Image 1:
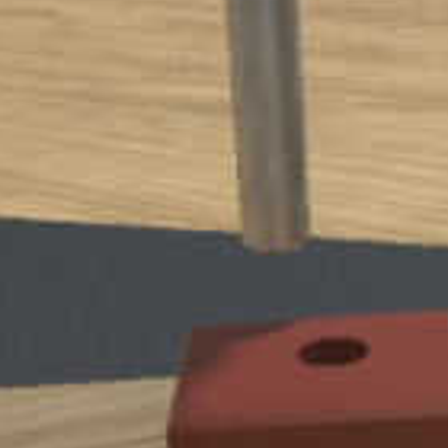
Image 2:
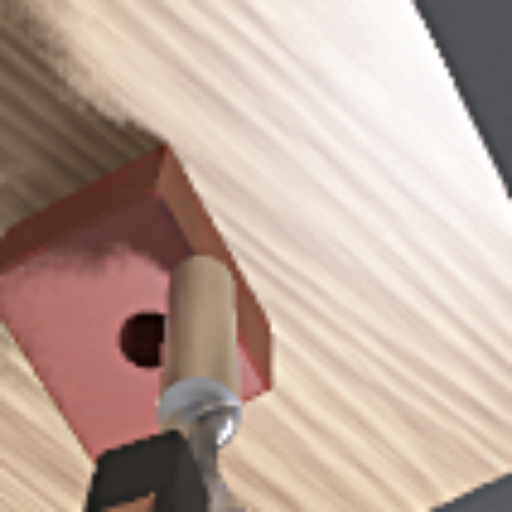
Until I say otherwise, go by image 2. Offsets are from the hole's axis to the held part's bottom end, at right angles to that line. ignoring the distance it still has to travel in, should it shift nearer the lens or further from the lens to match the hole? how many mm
further from the lens, 12.4 mm
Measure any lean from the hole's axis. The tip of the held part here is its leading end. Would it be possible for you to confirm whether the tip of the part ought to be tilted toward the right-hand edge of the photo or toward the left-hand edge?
It ought to be tilted toward the right-hand edge.
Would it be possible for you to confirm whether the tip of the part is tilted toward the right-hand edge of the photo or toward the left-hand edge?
It is tilted toward the left-hand edge.
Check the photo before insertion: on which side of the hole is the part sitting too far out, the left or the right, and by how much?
The right, 5.6 mm
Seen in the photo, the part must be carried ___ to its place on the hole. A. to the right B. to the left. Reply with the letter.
B
